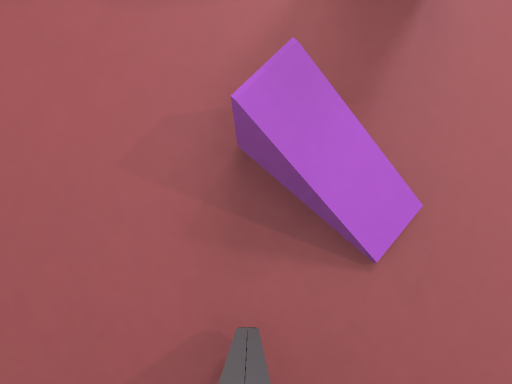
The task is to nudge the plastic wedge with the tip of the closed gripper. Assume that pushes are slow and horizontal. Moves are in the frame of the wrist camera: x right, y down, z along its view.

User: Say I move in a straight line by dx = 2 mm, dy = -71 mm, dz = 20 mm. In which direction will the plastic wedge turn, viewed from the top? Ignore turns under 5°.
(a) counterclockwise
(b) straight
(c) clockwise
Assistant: c

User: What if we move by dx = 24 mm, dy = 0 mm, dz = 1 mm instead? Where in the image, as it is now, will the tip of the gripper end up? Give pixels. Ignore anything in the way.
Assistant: (320, 334)

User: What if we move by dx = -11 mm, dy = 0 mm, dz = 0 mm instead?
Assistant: (215, 335)

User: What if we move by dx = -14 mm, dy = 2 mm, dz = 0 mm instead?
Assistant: (204, 340)
